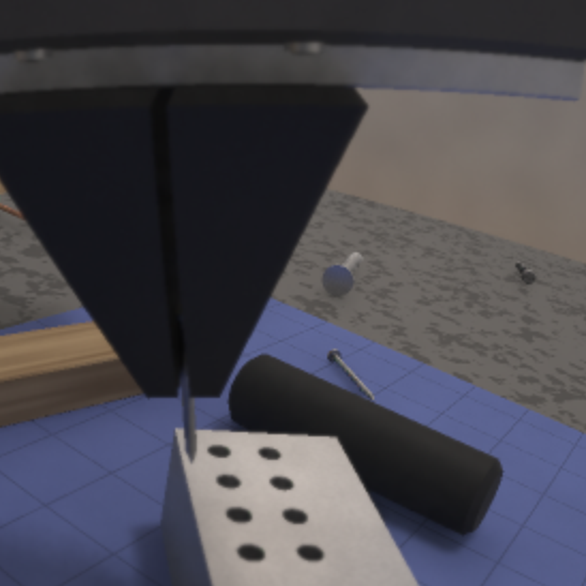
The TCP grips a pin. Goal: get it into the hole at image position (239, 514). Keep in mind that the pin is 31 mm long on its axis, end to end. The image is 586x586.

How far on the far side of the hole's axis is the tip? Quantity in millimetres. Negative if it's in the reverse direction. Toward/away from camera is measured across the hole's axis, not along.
+9.0

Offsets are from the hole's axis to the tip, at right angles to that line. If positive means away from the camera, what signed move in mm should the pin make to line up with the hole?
-9.0 mm

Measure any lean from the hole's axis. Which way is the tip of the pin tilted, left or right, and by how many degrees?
Right, 10 degrees

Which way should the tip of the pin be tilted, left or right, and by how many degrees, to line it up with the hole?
Left, 10 degrees

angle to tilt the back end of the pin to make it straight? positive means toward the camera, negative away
-6°

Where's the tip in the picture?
x=192, y=463

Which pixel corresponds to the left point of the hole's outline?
x=226, y=512

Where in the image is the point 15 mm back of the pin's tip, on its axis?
x=187, y=392

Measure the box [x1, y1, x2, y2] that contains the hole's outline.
[226, 507, 251, 522]

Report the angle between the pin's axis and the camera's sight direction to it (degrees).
52

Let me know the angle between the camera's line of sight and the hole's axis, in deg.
55

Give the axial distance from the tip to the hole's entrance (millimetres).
2.6

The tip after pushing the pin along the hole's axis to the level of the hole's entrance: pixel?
x=190, y=475

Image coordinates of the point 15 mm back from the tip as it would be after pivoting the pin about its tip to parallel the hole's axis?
x=205, y=389

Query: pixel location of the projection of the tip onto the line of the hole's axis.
x=241, y=502

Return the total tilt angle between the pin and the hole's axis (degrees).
12
